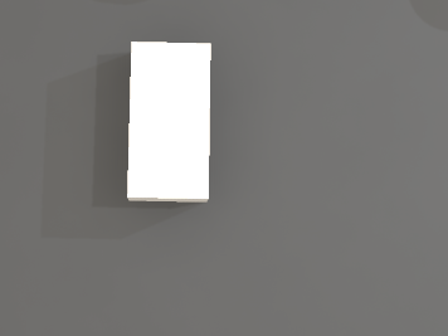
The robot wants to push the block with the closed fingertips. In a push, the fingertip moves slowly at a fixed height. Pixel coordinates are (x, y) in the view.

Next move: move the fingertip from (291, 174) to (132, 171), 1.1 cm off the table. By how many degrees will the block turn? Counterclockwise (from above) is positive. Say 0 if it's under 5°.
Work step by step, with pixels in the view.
In the view, it goes mostly left.
The center of mass is at (169, 122).
The push's line passes below the center of mass.
Pushing left, below the center of mass, turns it clockwise.
Answer: -48
